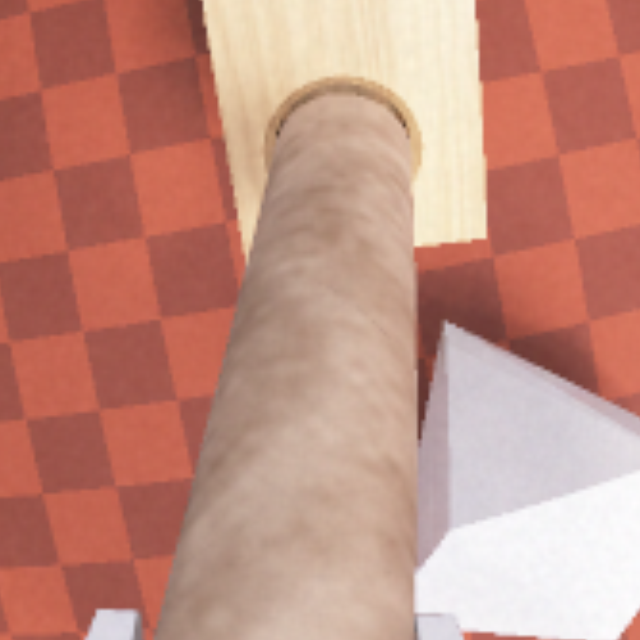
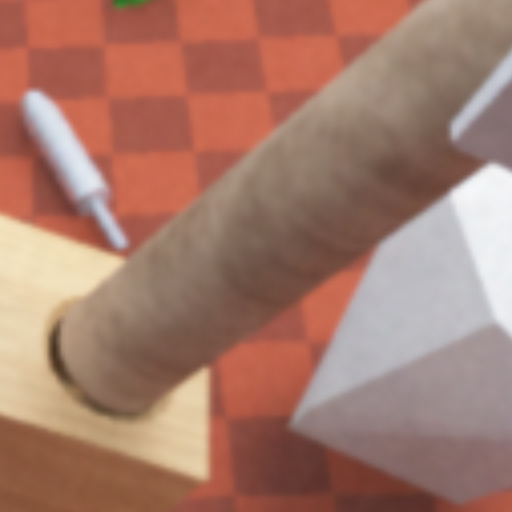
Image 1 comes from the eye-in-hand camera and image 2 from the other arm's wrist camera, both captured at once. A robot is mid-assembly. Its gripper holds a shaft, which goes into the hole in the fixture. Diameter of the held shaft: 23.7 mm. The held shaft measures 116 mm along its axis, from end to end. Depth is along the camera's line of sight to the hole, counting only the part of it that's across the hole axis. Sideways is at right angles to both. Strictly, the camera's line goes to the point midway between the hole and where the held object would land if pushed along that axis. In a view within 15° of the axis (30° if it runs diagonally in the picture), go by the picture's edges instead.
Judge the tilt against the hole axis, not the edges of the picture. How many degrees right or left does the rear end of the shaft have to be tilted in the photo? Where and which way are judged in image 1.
4° right.
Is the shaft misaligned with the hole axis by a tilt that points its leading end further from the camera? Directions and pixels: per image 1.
No
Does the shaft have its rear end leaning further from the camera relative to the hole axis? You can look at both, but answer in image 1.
Yes
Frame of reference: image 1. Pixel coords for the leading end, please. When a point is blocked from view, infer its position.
[343, 156]
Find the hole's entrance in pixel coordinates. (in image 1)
[343, 152]
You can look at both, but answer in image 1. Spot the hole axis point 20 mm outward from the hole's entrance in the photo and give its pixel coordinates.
[345, 204]
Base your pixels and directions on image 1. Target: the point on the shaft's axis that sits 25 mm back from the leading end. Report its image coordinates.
[334, 237]
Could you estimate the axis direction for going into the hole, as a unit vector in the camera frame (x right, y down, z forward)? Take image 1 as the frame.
[0.05, -0.37, 0.93]
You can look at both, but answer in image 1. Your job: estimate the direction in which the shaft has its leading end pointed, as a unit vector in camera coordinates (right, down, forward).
[0.12, -0.45, 0.88]
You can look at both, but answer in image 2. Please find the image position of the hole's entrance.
[110, 357]
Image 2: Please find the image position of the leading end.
[115, 353]
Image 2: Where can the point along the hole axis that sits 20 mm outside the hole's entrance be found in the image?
[163, 299]
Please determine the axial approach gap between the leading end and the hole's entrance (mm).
1.5 mm
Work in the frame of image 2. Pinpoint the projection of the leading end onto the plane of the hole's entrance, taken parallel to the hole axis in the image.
[111, 357]
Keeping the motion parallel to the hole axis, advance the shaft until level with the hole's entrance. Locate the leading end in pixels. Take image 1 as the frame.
[343, 152]
